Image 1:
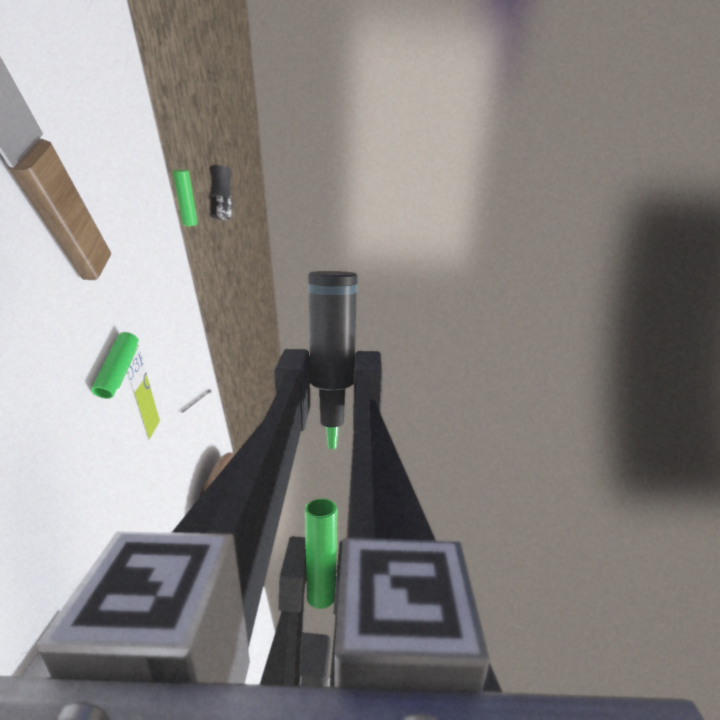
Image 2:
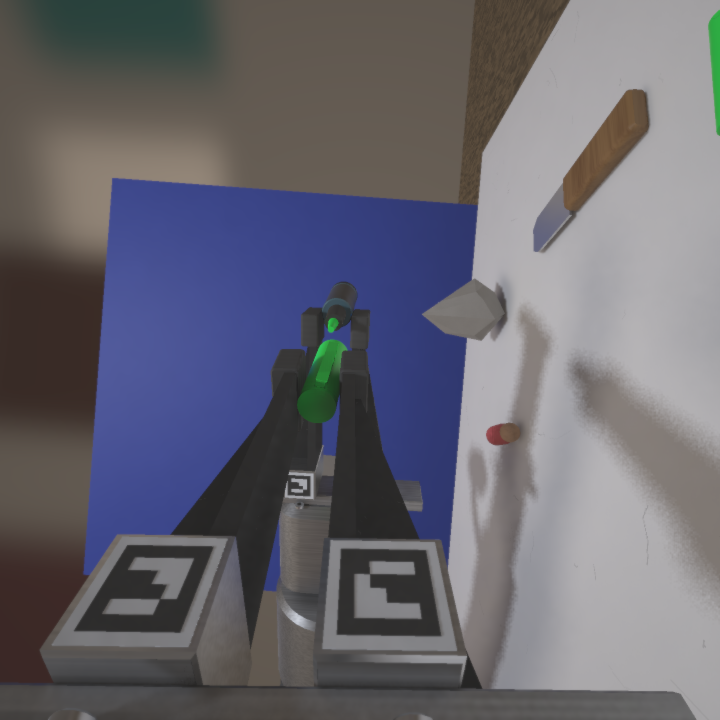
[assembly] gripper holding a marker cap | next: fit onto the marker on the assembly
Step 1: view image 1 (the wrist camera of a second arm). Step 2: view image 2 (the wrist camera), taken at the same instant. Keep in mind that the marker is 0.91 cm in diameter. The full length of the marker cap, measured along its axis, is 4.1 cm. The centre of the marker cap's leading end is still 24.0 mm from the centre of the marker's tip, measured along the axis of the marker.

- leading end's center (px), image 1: (321, 507)
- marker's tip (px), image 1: (332, 447)
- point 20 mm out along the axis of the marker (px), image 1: (331, 496)
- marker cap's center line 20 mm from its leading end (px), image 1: (321, 552)
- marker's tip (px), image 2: (330, 329)
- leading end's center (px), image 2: (333, 353)
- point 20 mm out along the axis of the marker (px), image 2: (324, 346)
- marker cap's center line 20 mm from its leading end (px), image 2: (326, 375)
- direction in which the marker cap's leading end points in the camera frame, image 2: [0.06, -0.39, 0.92]
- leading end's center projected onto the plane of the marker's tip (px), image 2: (339, 332)
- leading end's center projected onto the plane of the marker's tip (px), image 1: (320, 448)
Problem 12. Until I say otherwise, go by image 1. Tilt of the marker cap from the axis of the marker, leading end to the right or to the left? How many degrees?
0 degrees
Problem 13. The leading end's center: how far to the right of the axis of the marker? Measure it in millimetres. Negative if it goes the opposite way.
-4
